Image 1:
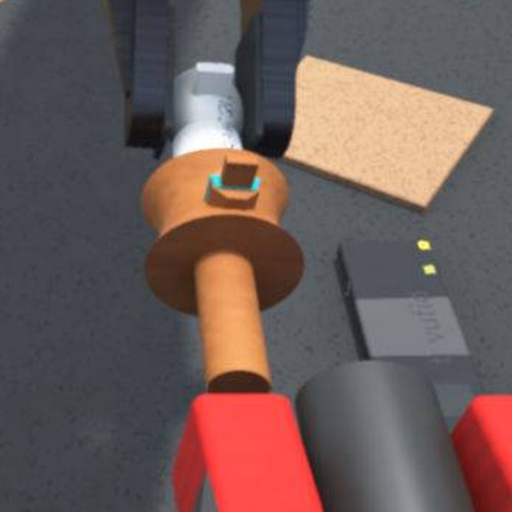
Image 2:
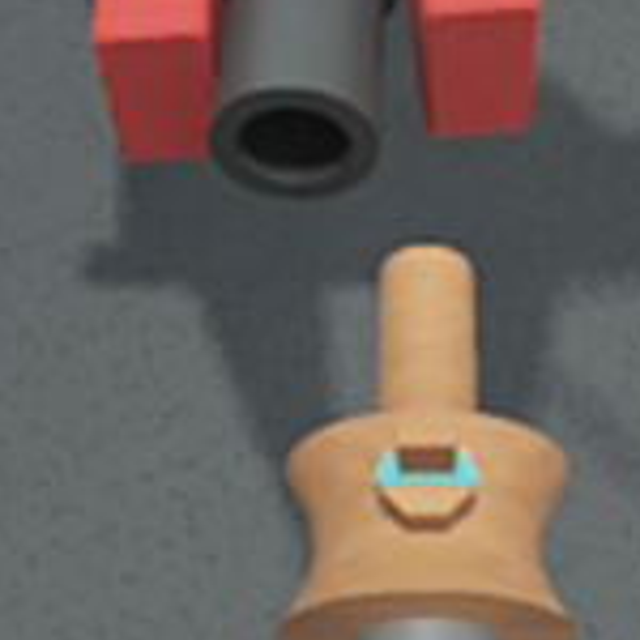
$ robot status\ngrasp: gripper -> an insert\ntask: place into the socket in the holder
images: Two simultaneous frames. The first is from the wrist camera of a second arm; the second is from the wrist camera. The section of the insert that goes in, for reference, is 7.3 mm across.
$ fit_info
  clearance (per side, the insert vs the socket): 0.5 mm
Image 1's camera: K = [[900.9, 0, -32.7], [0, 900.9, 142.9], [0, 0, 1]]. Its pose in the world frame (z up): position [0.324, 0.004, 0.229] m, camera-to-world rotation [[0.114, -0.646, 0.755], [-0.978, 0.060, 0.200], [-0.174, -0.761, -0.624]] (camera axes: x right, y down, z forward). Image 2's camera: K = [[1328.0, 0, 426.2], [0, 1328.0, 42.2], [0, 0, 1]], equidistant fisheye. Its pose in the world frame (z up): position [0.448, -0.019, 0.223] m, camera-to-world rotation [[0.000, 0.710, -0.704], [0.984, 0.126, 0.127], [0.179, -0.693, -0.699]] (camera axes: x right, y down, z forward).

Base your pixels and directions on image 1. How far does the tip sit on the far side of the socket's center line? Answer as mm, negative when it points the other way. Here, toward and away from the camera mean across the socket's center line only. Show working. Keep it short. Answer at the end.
Image 1: tip at (238, 388), socket at (363, 400)
Image 2: tip at (426, 272), socket at (293, 146)
Let g be the gap along the axis, d the offset away from image 1's camera, and s the offset to the right in image 1
s ≈ -12.5 mm
In image 1 it looks 3.1 mm out along the axis: 0.84 g - 0.55 d - 0.04 s = 3.1
In image 2 it looks 9.1 mm out along the axis: 0.77 g + 0.63 d - 0.13 s = 9.1
Solving: g = 6.0 mm, d = 4.5 mm
=> 4.5
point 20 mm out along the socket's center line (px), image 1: (327, 256)
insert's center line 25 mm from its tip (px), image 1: (217, 231)
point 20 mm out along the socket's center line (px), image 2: (275, 368)
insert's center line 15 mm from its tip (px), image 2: (426, 439)
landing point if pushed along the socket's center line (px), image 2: (426, 212)
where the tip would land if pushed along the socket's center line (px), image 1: (244, 434)
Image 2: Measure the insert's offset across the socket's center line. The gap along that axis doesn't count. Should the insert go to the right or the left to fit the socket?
It should go to the left.
